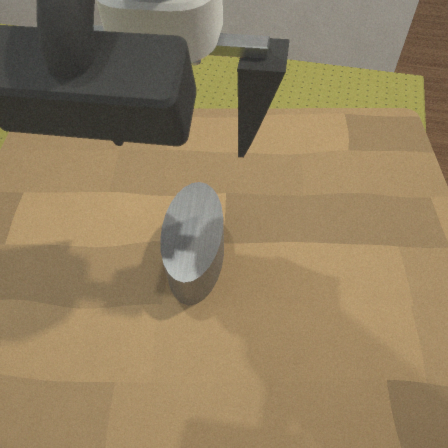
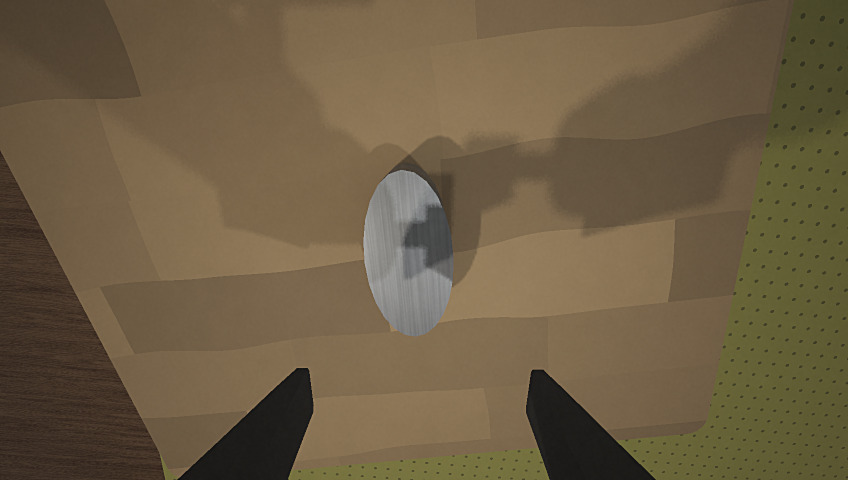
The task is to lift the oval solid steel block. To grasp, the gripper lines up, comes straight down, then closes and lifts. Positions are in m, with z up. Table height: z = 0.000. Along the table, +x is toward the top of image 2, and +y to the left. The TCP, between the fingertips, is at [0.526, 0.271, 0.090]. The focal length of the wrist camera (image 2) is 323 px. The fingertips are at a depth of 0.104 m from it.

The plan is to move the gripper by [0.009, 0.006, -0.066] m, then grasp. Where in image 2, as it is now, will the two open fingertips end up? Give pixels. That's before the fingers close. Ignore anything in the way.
[341, 276] and [479, 277]

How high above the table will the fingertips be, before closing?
0.024 m

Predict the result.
It's held firmly, and lifts cleanly.

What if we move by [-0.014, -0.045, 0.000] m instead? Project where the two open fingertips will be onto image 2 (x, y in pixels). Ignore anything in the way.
[449, 420] and [657, 421]

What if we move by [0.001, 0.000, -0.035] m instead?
[338, 323] and [503, 325]

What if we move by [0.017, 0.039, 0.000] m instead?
[179, 345] and [408, 347]
